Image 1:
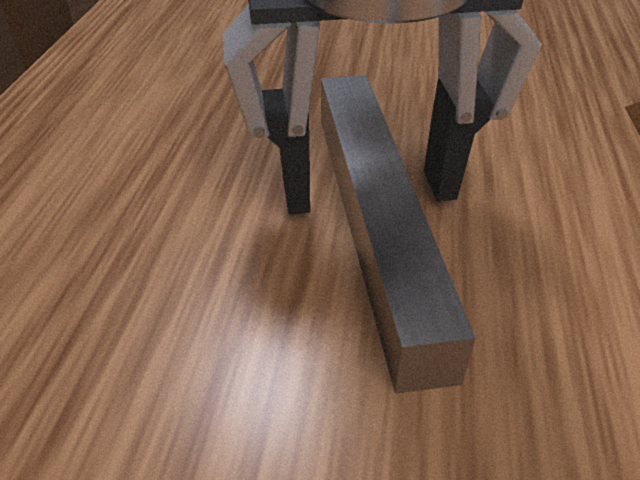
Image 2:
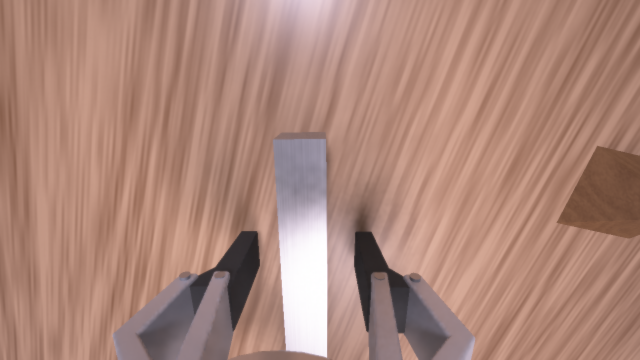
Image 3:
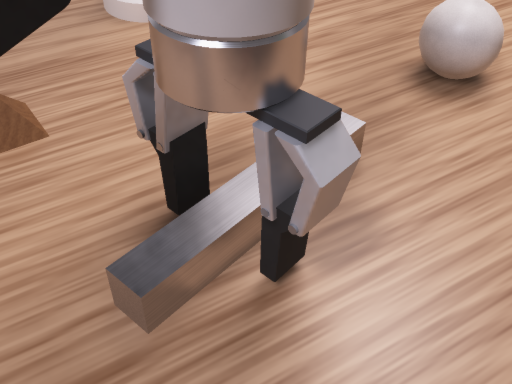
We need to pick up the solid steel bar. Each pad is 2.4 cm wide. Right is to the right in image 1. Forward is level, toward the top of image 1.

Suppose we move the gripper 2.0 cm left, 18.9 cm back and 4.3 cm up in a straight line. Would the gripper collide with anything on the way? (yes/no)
yes
